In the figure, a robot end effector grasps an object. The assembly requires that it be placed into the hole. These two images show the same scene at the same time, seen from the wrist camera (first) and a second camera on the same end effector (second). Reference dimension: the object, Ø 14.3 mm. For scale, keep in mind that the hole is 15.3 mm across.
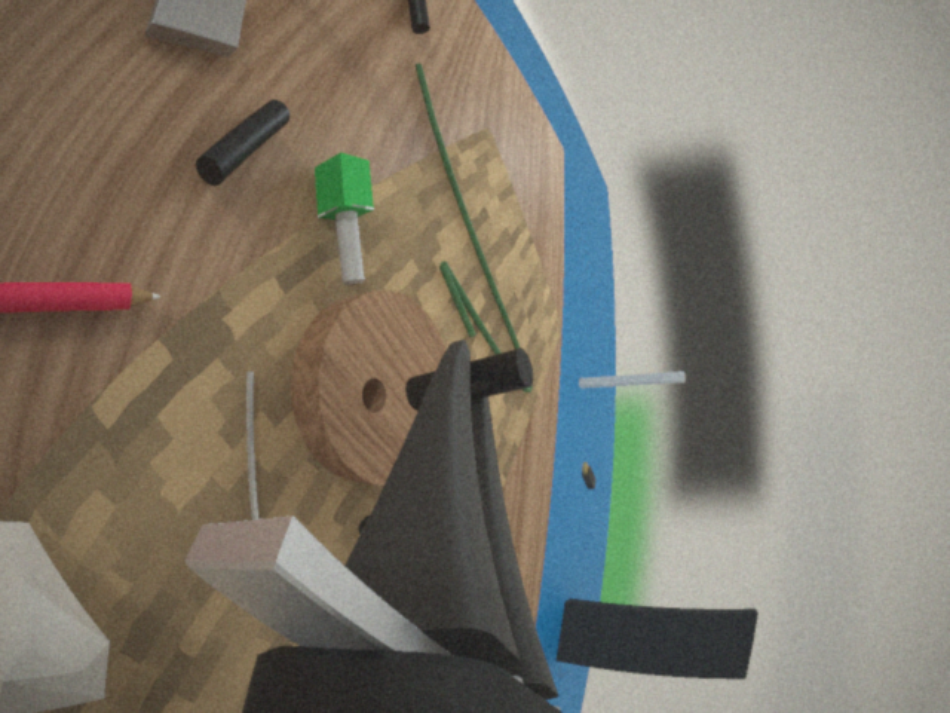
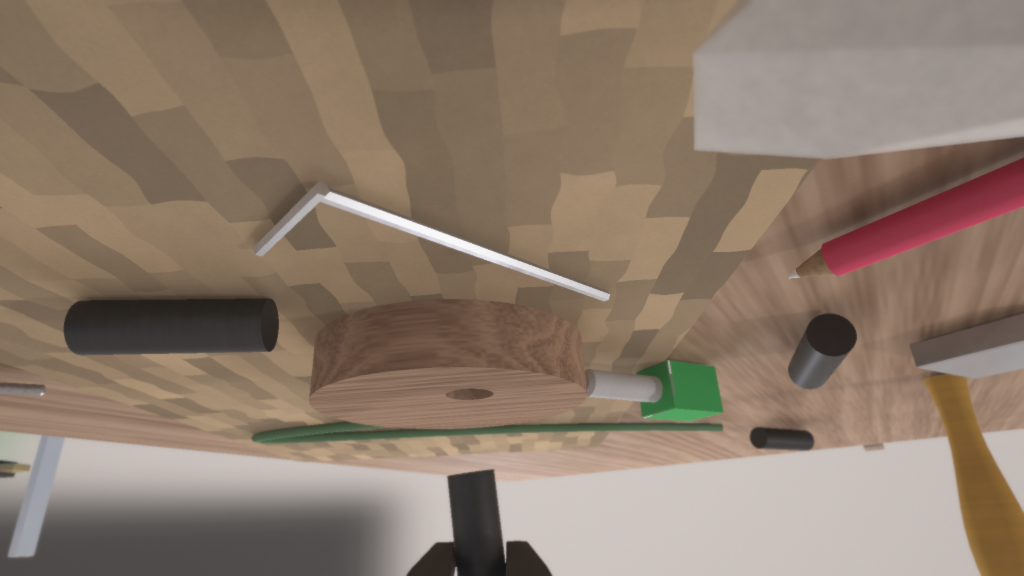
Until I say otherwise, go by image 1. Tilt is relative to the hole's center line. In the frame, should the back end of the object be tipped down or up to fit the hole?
down
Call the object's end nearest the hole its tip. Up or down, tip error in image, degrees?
Down 9°
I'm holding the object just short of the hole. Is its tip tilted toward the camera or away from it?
Toward the camera.
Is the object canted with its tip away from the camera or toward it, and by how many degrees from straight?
Tip toward the camera, 3°
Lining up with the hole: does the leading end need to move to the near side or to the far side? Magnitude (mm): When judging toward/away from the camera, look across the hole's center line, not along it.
0 mm
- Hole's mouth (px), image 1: [374, 395]
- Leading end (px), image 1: [416, 393]
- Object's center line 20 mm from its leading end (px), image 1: [458, 383]
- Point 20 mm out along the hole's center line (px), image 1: [409, 394]
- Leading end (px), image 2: [470, 472]
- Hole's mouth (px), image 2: [469, 394]
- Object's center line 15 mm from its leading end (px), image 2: [476, 525]
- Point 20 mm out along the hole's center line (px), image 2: [470, 459]
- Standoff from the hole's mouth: 24 mm
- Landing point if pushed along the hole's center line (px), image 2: [469, 394]
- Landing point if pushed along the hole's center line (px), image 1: [374, 395]
